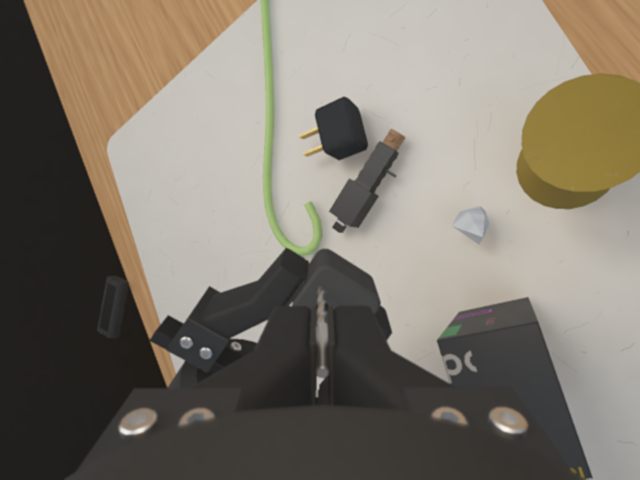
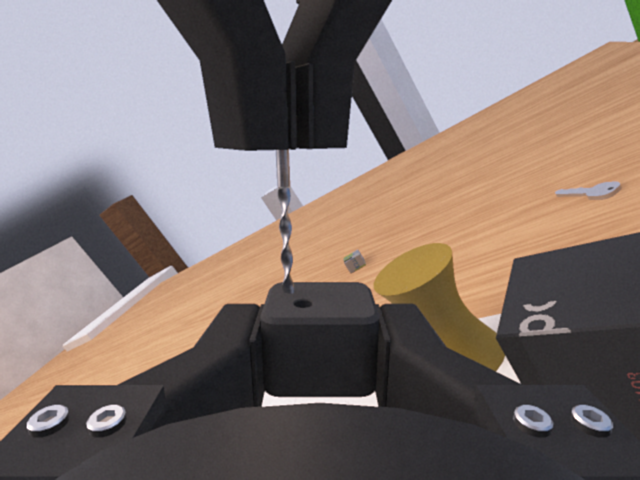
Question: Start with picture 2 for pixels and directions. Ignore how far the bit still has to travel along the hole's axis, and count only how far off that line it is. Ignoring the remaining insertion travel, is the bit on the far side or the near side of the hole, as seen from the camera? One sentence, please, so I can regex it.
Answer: It is on the far side.
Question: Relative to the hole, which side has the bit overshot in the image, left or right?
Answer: Left
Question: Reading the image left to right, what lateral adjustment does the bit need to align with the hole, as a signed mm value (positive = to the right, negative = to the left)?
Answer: +3.6 mm
